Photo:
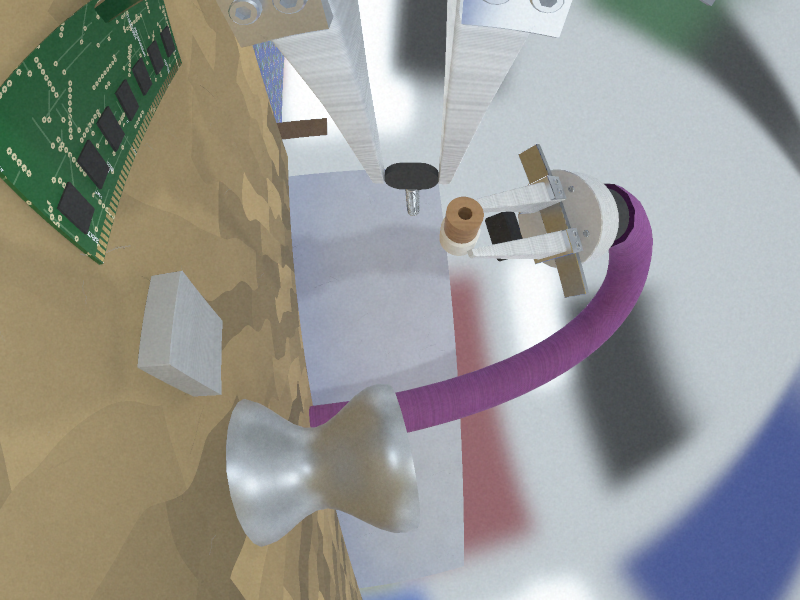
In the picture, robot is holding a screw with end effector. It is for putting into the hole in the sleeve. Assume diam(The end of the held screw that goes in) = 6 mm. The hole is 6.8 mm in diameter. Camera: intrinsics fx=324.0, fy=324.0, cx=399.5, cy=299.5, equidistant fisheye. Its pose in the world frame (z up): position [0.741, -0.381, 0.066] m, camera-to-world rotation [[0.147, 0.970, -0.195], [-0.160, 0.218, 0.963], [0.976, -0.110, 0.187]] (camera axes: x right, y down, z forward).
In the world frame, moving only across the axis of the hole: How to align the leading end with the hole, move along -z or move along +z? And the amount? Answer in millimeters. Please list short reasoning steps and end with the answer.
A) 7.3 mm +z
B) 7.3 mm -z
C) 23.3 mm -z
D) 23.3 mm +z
Move right ≈ 24.4 mm, along [0.29, -0.21, 0.93]
Move to the far side ≈ 2.2 mm, along [-0.96, -0.06, 0.28]
z: 24.4 × 0.93 + 2.2 × 0.28 = 23.3 mm
So: D

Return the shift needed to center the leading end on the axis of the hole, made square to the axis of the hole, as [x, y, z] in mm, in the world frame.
[4.9, -5.3, 23.4]

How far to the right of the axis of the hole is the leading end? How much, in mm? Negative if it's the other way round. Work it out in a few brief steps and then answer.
Leading end at (413,210), hole at (465,213)
Gap along the axis ≈ 0.1 mm
Pushed straight in, it lands at (413,210)
Its miss has a component of 51.8 px left
Scale that way ≈ 2.12 px/mm
Offset = 51.8 / 2.12 = 24.4 mm
So: -24.4
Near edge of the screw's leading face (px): (412,216)
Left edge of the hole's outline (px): (458,212)
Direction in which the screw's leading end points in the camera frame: [0.06, 0.19, 0.98]
